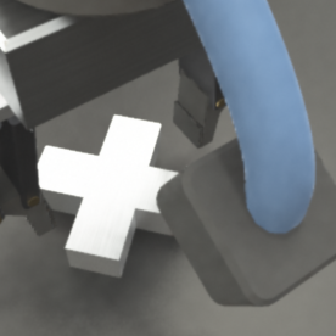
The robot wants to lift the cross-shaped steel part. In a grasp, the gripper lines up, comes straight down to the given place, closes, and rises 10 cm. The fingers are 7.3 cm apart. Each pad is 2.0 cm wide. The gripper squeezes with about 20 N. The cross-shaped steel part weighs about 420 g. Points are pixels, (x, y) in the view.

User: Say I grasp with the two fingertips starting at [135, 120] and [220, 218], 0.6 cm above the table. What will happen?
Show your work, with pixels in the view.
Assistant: Way in: clear.
The fingers overlap it by 1.2 cm from their tips.
They meet a corner or a slope.
That's too steep for friction to hold.
Answer: It slips out as the fingers close.
